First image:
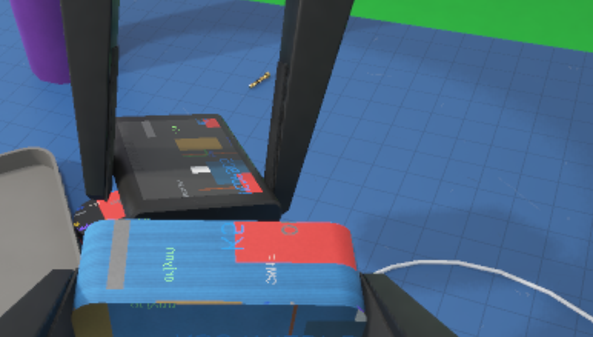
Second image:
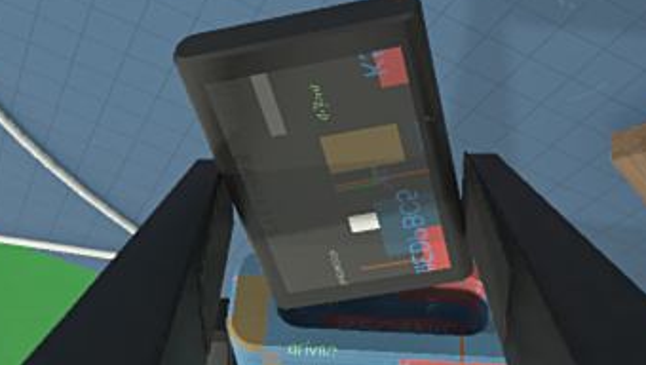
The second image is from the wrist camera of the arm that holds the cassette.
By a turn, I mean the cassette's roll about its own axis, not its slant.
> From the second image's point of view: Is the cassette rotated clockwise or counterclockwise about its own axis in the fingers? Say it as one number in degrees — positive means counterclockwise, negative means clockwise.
-2
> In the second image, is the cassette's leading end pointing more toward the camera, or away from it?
away
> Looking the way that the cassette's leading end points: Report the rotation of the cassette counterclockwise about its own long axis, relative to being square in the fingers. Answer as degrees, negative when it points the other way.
-2
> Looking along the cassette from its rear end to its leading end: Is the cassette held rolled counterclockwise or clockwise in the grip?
clockwise
